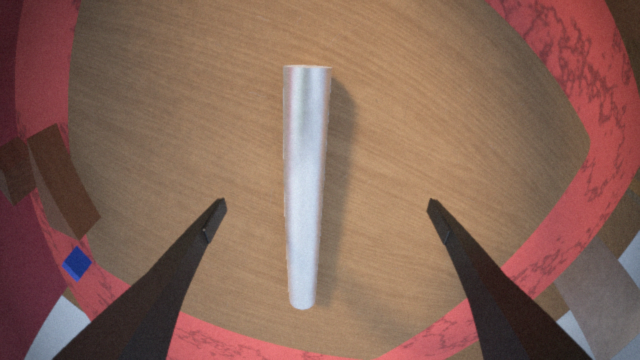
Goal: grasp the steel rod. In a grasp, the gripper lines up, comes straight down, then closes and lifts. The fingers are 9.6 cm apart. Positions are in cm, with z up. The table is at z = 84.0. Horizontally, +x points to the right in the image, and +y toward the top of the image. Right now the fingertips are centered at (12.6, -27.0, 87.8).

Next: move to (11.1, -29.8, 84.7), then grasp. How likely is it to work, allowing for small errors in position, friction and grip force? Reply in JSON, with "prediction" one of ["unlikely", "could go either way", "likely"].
{"prediction": "likely"}
